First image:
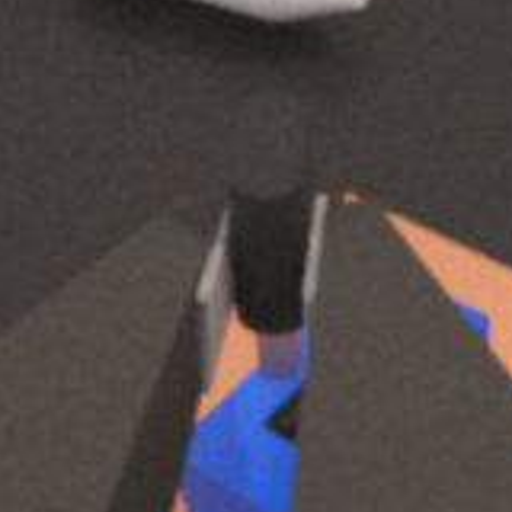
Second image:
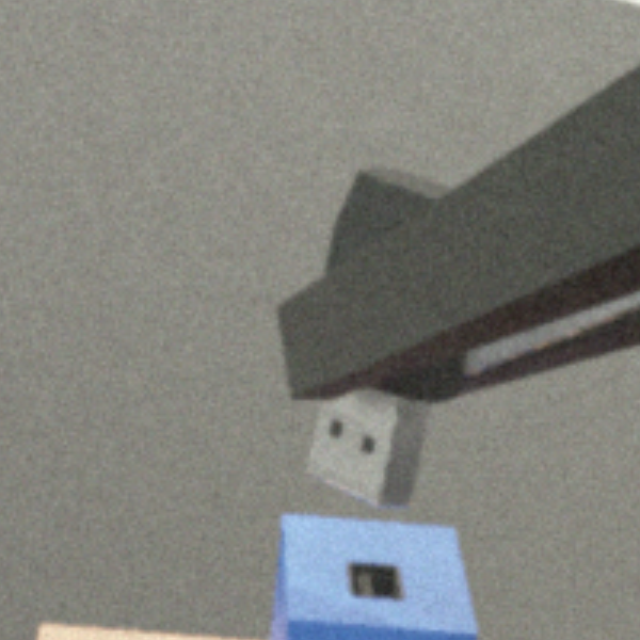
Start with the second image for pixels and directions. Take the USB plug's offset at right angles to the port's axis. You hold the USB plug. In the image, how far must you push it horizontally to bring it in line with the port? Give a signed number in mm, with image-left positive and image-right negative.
-2.8 mm

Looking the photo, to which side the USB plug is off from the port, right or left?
Left

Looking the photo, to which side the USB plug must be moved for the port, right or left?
Right

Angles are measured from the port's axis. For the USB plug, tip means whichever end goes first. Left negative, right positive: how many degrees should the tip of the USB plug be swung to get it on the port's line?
6°

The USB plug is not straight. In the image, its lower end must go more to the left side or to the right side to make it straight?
right

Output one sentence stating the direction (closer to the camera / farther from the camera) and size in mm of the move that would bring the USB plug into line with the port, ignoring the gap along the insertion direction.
Move it 1.1 mm farther from the camera.
